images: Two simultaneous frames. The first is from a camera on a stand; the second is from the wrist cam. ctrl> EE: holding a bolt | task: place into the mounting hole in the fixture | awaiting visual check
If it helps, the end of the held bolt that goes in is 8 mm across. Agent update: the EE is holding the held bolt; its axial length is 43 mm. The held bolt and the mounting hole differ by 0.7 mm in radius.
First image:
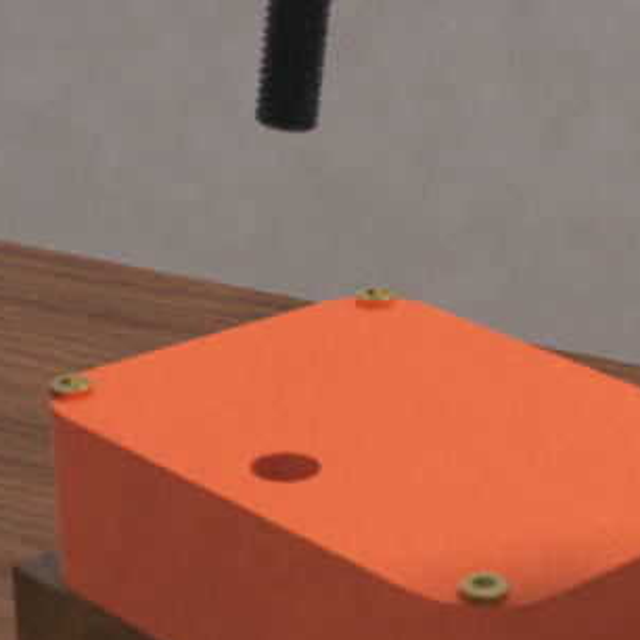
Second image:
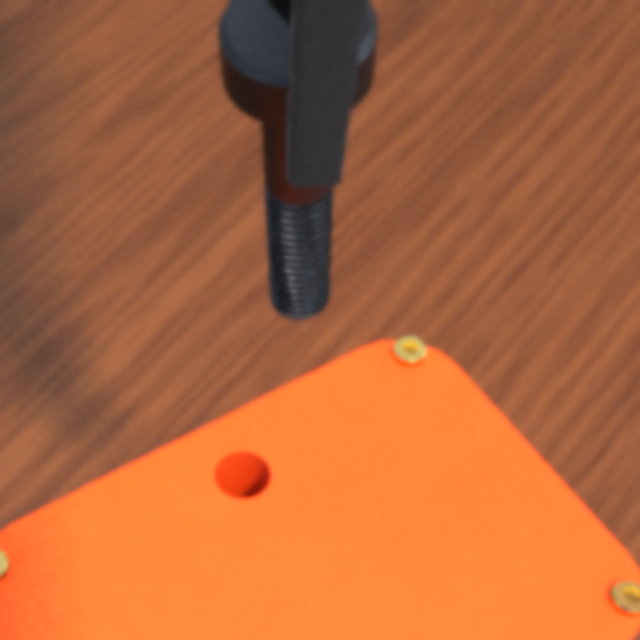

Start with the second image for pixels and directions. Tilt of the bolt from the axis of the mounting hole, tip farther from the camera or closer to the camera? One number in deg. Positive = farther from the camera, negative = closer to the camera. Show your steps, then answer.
If it were straight, the bolt would be seen about 42° from end-on
It's seen about 36° from end-on
Its top leans 42 - 36 = 6° closer to the camera, so its tip points farther from the camera
Answer: 6
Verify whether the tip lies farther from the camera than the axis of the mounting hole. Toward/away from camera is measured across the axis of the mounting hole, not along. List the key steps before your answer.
The second image: tip at [299, 296], mounting hole at [242, 475]
The first image: tip at [286, 122], mounting hole at [285, 467]
Let g be the gap along the axis, d the offset away from the second image's camera, and s the offset to the right in the second image
s ≈ 7.1 mm
In the second image it looks 23.1 mm out along the axis: 0.55 g + 0.83 d - 0.03 s = 23.1
In the first image it looks 43.2 mm out along the axis: 0.91 g - 0.04 d + 0.42 s = 43.2
Solving: g = 44.1 mm, d = -1.2 mm
Answer: No
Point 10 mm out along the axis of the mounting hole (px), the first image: [284, 396]
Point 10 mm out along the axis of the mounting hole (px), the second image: [243, 439]
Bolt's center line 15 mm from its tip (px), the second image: [299, 218]
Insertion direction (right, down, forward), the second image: [0.00, 0.49, 0.87]
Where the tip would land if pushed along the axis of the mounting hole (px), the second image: [285, 483]
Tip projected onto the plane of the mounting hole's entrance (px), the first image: [289, 445]
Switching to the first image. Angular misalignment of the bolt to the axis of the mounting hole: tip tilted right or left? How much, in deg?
Left, 6°
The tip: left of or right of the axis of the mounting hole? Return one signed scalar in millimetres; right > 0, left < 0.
0.6
